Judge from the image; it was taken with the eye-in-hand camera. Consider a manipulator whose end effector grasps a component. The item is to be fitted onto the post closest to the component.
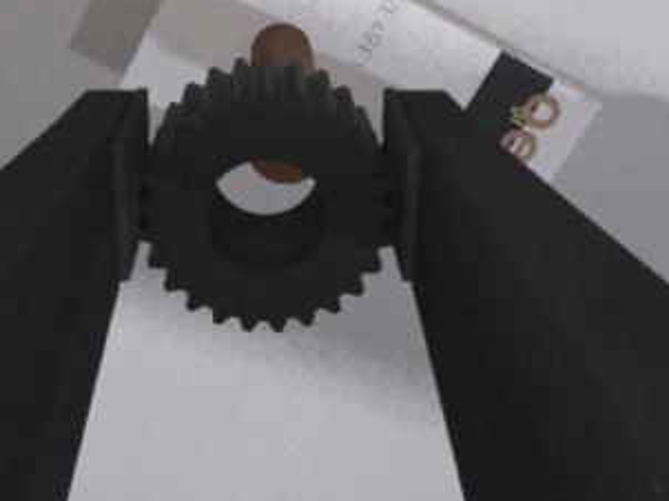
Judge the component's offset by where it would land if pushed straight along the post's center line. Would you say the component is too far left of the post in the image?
Yes
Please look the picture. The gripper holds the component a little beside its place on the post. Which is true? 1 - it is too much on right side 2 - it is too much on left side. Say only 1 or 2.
2
